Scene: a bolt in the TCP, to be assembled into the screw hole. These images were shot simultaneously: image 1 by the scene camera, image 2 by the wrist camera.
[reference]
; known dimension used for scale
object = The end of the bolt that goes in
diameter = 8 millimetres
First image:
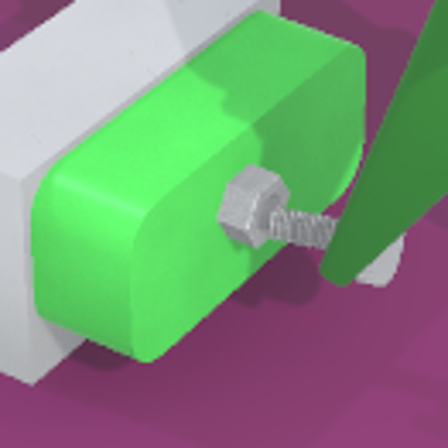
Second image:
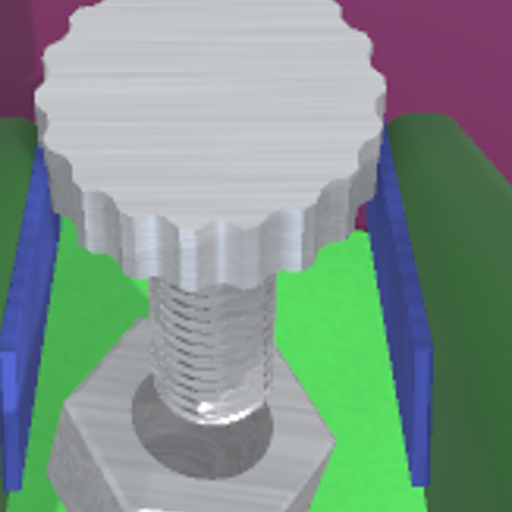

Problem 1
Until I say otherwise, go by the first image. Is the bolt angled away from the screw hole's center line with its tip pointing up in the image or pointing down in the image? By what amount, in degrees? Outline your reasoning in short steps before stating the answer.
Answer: Tip at x=274, y=222
20 mm back along its center line: x=356, y=238
If it were straight, that would be at x=348, y=252
The difference has a component of 15.6 px up in the image
At about 4.39 px/mm, that's 15.6 / 4.39 = 3.6 mm
Its rear end leans asin(3.6 / 20) = 10° that way, so its tip points down in the image
Answer: down, 10°
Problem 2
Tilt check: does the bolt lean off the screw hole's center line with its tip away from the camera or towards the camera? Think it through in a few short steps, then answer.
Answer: Tip at x=274, y=222
20 mm back along its center line: x=356, y=238
If it were straight, that would be at x=348, y=252
The difference has a component of 3.8 px away from the camera
At about 1.83 px/mm, that's 3.8 / 1.83 = 2.1 mm
Its rear end leans asin(2.1 / 20) = 6° that way, so its tip points towards the camera
Answer: towards
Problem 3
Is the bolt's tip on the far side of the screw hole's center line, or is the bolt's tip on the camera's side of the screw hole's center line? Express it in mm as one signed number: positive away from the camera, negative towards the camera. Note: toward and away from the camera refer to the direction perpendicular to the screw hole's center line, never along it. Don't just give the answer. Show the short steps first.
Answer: The first image: tip at x=274, y=222, screw hole at x=269, y=212
The second image: tip at x=213, y=376, screw hole at x=202, y=418
Let g be the gap along the axis, d the offset away from the first image's camera, and s the offset downward in the first image
s ≈ 1.8 mm
In the first image it looks 2.1 mm out along the axis: 0.89 g + 0.45 d = 2.1
In the second image it looks -0.2 mm across the axis (right is positive): -0.88 d + 0.48 s = -0.2
Solving: g = 1.7 mm, d = 1.2 mm
Answer: 1.2
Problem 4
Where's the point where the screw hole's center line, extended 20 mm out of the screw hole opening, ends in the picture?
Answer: x=342, y=241
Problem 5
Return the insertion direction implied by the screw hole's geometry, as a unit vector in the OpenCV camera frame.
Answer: [-0.88, -0.32, 0.34]
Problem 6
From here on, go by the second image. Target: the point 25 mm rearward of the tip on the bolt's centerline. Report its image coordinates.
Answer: x=210, y=129
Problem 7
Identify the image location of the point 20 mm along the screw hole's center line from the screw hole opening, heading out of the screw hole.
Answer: x=267, y=220
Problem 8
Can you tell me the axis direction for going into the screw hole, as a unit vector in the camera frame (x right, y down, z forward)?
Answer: [-0.20, 0.67, 0.72]
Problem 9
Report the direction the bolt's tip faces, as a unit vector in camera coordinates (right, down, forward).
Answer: [0.00, 0.64, 0.77]
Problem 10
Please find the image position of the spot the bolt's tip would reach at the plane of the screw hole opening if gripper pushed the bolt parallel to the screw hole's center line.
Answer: x=208, y=392
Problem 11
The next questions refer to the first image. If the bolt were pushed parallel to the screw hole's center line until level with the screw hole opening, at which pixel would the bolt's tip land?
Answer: x=268, y=220
